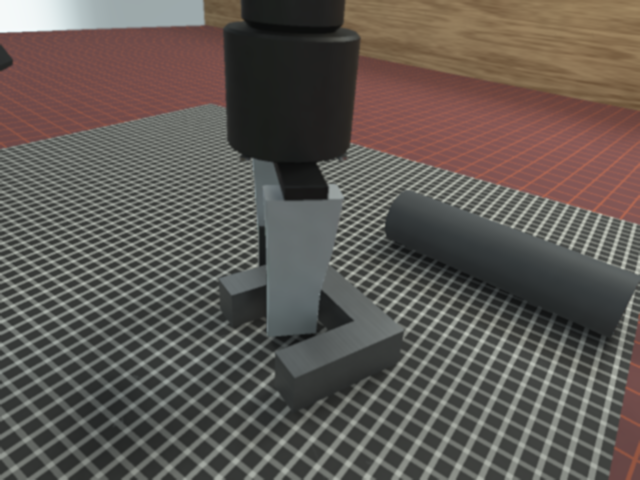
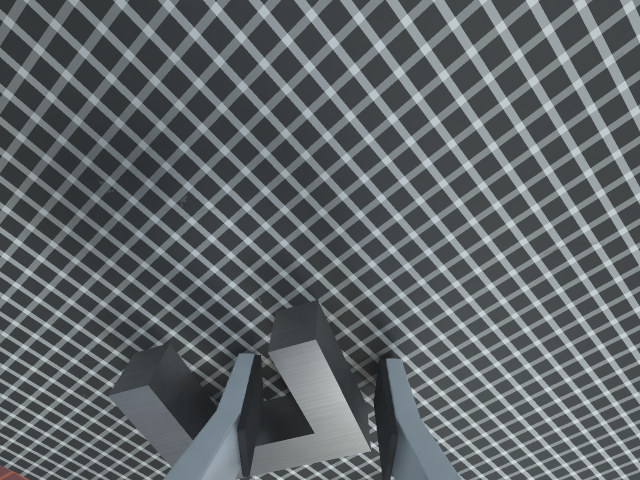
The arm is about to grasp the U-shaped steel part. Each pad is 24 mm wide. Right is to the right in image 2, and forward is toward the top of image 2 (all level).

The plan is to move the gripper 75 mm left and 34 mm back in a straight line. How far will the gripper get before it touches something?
About 4 mm
